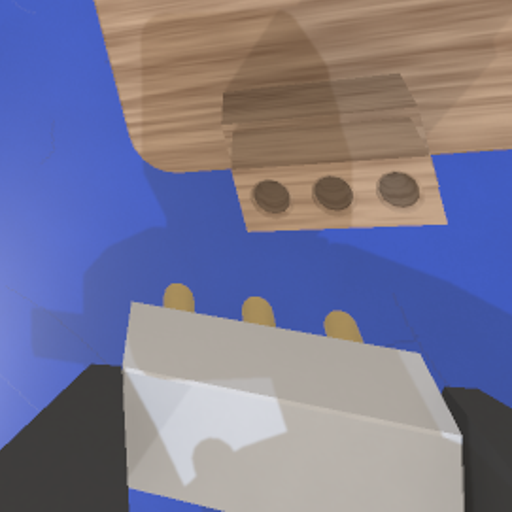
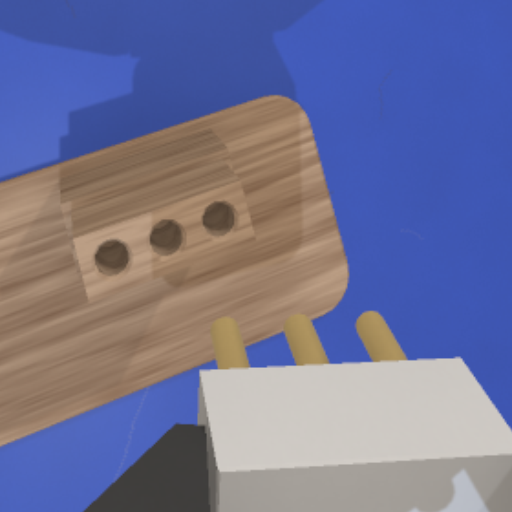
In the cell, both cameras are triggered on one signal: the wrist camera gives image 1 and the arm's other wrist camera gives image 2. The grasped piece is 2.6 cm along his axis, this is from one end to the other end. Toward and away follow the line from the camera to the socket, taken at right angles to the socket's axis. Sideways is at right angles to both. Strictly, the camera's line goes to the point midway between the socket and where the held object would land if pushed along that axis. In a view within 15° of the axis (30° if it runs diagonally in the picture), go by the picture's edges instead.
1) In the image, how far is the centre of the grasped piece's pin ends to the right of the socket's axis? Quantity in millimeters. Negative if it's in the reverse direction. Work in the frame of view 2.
13.5
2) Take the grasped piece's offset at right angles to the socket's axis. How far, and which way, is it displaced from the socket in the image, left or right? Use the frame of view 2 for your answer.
13.5 mm right
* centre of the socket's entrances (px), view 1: (334, 195)
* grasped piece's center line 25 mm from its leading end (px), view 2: (368, 503)
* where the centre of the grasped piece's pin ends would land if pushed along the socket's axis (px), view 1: (253, 182)
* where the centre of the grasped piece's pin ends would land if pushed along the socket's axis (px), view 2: (236, 233)
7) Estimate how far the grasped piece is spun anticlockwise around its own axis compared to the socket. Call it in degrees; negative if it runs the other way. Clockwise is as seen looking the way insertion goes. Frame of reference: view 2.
-15
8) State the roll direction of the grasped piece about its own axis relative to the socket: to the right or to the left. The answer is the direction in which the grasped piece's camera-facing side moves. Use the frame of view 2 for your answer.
right
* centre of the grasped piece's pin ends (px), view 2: (297, 327)
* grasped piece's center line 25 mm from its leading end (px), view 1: (282, 459)
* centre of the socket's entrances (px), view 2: (167, 240)
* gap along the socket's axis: 31.7 mm
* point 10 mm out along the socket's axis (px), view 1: (342, 231)
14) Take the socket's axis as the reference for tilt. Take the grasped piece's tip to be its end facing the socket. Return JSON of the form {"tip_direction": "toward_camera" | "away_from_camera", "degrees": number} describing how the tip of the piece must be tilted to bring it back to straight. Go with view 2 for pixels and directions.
{"tip_direction": "away_from_camera", "degrees": 8}
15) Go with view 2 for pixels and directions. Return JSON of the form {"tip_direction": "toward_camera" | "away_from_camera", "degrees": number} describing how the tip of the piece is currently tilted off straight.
{"tip_direction": "toward_camera", "degrees": 8}
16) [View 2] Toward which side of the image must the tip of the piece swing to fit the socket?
Left
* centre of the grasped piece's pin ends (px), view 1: (257, 312)
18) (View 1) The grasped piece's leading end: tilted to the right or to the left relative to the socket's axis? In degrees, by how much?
left, 6°
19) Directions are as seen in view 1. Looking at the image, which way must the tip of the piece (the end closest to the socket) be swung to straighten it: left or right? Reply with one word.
right
